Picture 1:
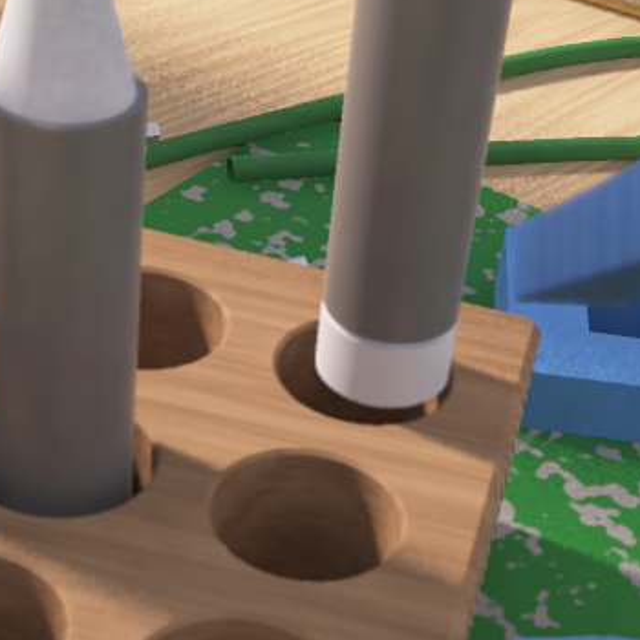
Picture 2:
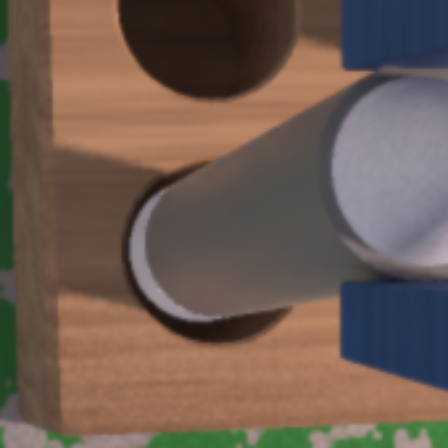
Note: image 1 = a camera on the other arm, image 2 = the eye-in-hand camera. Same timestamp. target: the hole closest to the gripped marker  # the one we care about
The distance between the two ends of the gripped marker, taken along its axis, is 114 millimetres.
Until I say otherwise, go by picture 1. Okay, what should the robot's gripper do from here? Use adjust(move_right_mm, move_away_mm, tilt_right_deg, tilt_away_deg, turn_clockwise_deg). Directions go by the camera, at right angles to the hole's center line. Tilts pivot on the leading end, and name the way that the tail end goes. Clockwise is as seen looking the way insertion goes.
adjust(-2.5, 0.4, 1, 1, 0)
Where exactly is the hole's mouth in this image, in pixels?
(363, 368)
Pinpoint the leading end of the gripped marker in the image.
(381, 371)
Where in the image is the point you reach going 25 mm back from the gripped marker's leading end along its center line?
(403, 216)
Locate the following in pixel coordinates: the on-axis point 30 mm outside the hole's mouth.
(392, 178)
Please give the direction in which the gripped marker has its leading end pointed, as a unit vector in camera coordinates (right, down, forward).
[-0.12, 0.73, 0.67]
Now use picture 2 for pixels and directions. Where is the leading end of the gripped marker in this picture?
(197, 250)
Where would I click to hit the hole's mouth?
(216, 251)
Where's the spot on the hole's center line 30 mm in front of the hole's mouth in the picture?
(271, 235)
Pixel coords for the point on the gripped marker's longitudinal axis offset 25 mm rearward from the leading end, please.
(243, 234)
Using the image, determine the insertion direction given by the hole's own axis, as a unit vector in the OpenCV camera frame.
[-0.21, 0.06, 0.98]
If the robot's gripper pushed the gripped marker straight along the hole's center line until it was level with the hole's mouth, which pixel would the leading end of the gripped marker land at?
(197, 250)
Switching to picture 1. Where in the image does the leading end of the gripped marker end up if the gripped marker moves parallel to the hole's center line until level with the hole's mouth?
(381, 373)
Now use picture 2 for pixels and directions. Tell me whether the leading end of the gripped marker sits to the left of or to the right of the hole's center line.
Left
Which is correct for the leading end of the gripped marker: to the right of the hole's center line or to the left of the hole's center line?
Left
